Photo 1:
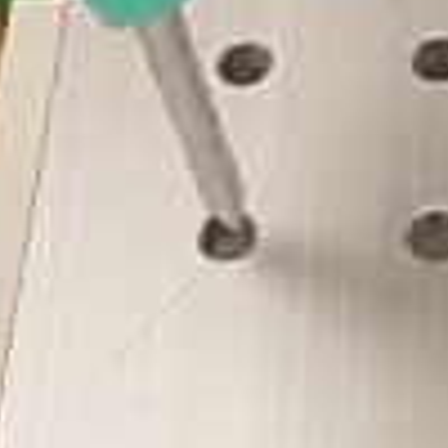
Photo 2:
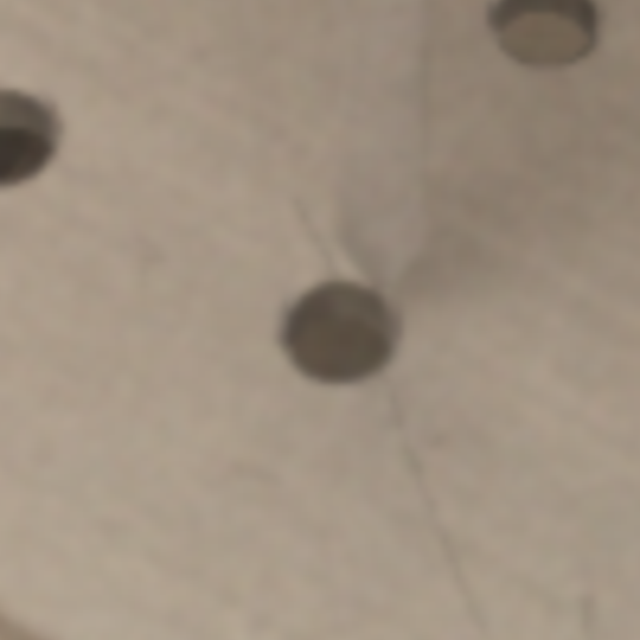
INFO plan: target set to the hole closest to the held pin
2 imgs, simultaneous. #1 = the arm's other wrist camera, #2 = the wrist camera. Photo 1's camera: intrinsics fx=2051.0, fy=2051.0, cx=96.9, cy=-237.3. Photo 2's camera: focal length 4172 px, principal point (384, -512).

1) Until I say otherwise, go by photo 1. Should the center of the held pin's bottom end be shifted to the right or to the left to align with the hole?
left
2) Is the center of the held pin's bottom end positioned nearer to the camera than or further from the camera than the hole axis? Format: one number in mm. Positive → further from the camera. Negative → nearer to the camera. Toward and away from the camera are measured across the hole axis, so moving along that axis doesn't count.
-2
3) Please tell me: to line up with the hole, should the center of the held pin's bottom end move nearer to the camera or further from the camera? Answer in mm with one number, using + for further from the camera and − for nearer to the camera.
2
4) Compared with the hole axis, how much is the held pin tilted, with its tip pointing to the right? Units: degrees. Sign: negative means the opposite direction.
0
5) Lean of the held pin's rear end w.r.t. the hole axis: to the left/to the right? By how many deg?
0 degrees
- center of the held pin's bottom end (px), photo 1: (236, 229)
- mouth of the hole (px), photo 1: (226, 234)
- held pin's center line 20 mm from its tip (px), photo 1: (188, 100)
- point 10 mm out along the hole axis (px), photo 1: (204, 173)
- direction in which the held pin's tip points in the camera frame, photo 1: [0.24, 0.67, 0.70]
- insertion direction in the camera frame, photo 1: [0.23, 0.67, 0.70]
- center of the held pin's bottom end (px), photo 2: (381, 285)
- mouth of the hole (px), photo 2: (340, 325)
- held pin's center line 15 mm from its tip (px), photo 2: (381, 134)
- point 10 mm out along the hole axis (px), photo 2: (338, 229)
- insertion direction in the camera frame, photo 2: [0.00, 0.57, 0.82]
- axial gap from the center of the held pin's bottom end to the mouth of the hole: 3 mm
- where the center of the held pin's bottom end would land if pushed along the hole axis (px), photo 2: (380, 311)
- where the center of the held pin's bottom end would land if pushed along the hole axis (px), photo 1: (242, 246)
